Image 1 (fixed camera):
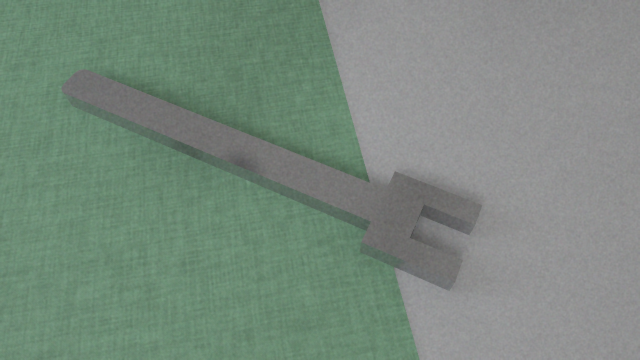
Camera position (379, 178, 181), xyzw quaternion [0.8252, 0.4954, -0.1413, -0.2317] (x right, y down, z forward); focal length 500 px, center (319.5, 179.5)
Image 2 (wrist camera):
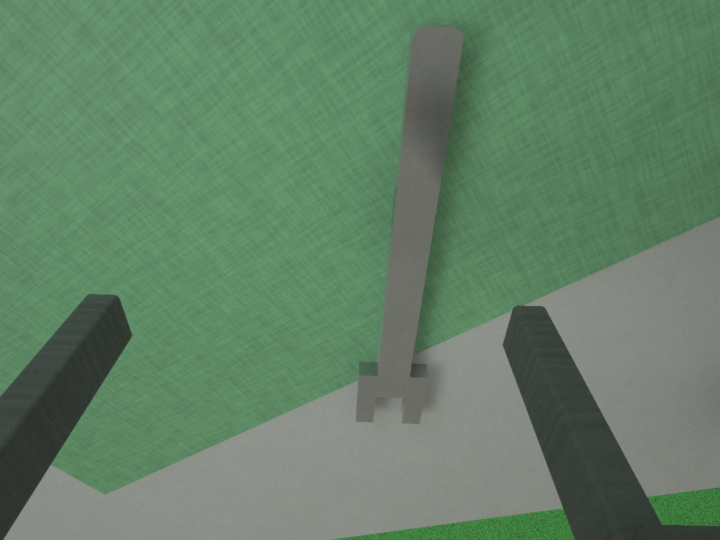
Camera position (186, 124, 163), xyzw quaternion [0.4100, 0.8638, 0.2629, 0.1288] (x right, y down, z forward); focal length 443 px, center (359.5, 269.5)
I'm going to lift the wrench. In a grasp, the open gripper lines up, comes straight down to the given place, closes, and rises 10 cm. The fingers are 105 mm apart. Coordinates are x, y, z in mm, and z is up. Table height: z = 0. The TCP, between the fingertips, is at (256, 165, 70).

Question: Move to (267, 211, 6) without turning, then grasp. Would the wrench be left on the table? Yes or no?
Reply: No

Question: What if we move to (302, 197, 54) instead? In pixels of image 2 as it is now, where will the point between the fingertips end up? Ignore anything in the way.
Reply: (318, 408)

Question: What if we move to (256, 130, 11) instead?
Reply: (253, 166)

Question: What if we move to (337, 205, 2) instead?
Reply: (299, 365)
